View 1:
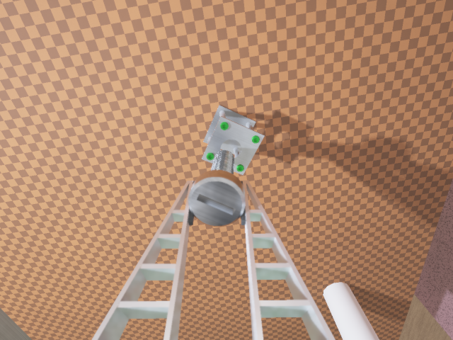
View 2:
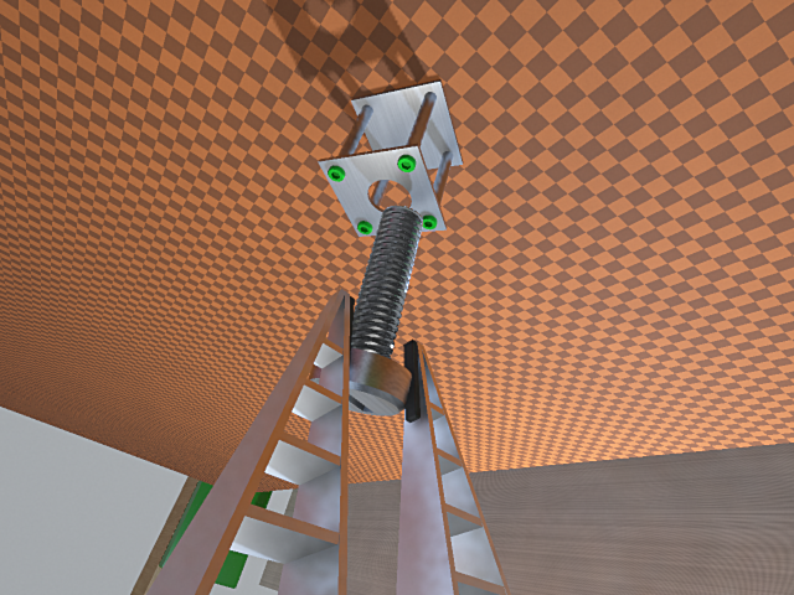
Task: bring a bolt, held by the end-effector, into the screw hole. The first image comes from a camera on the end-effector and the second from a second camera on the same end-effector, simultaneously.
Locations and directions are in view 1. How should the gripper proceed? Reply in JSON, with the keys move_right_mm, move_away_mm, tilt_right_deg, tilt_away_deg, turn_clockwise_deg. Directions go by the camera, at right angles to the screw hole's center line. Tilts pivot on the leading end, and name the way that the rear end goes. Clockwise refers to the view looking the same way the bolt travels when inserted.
{"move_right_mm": 6.3, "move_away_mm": -3.7, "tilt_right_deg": 6, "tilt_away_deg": 5, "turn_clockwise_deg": 0}

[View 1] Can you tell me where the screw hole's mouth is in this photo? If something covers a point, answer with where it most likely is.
[230, 149]

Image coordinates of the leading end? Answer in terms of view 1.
[224, 158]

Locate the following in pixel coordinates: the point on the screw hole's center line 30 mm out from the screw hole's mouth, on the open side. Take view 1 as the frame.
[234, 165]

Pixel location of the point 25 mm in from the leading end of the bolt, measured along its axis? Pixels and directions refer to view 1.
[222, 171]

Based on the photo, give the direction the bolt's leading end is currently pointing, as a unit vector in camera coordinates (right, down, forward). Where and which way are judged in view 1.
[0.05, -0.39, 0.92]

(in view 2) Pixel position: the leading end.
[402, 218]

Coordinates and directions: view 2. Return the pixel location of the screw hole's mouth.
[389, 198]

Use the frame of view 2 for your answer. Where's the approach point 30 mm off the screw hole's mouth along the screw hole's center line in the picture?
[367, 256]

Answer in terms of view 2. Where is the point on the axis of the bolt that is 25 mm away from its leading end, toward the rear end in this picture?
[387, 275]

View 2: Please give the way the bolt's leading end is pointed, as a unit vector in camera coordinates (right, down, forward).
[0.21, -0.87, 0.45]

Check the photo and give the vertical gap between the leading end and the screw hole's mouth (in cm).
0.84

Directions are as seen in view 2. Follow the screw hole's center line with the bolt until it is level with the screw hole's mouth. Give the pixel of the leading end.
[408, 202]

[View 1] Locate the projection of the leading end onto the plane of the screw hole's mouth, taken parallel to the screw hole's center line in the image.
[224, 154]

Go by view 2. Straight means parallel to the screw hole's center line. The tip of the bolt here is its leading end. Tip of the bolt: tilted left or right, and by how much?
Left by 3°

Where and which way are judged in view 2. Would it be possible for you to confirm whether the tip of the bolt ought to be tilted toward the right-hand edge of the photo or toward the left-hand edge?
It ought to be tilted toward the right-hand edge.
